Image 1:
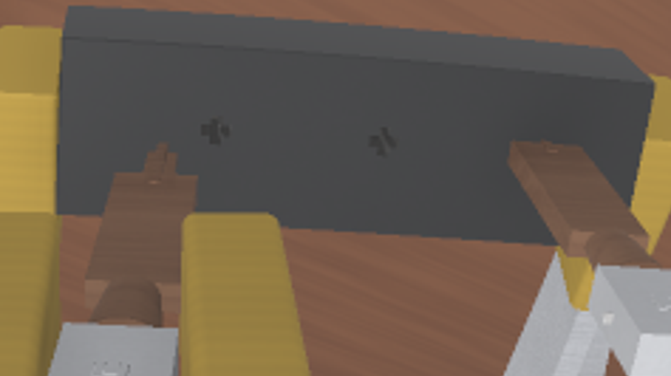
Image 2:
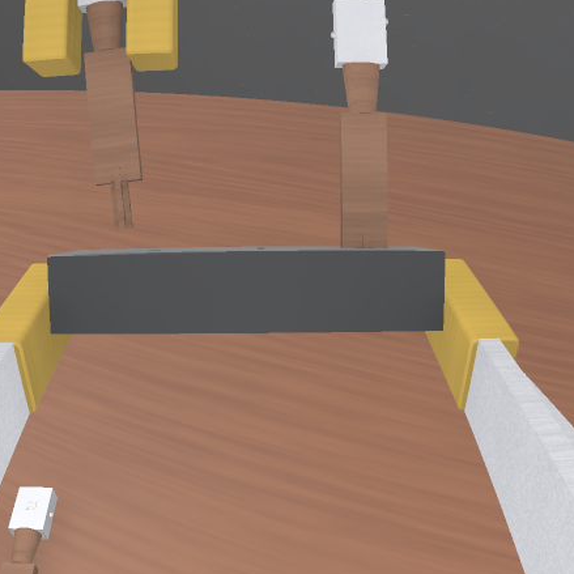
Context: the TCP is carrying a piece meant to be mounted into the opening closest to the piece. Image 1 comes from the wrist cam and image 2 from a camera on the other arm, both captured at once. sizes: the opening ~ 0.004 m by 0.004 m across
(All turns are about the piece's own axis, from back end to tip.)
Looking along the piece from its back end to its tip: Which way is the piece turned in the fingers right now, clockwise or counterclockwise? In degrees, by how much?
0°
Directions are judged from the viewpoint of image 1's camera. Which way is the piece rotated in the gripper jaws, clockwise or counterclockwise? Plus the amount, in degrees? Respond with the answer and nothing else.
0°
